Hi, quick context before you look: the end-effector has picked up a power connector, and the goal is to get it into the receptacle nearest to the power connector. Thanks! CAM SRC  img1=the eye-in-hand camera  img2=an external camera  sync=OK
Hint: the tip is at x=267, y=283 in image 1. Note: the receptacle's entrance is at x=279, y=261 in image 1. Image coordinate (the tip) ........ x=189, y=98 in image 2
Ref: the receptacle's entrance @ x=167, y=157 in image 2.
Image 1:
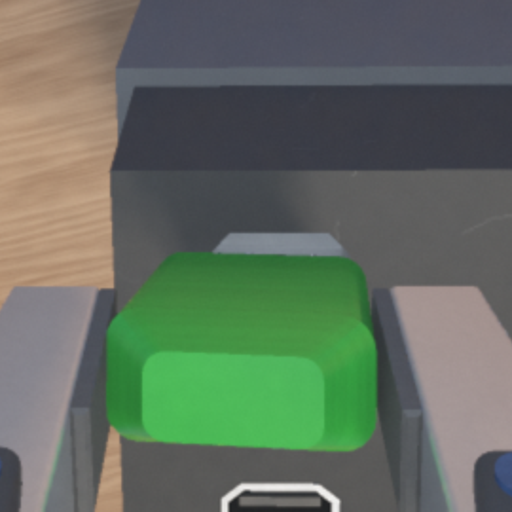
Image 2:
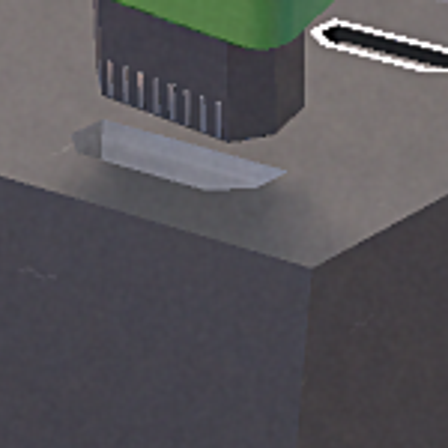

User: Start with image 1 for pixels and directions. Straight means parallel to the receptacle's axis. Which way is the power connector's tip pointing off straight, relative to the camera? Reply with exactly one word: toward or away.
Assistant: away
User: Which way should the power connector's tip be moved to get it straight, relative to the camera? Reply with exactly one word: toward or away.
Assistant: toward
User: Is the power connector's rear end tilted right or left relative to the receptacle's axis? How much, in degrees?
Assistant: Left, 4 degrees
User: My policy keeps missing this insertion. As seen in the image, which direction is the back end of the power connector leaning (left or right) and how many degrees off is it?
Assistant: Left, 4 degrees
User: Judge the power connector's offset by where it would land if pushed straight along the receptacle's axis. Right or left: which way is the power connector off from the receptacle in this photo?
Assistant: It's off to the left.
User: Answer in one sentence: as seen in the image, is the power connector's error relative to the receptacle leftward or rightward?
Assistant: Its error is leftward.
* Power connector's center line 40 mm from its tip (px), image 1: x=239, y=376
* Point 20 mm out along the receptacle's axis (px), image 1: x=286, y=346
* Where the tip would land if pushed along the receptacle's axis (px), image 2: x=185, y=162
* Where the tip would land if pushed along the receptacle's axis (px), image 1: x=266, y=262
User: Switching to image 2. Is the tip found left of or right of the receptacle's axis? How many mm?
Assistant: Right, 1.5 mm
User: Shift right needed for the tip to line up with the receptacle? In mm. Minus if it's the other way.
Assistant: -1.5
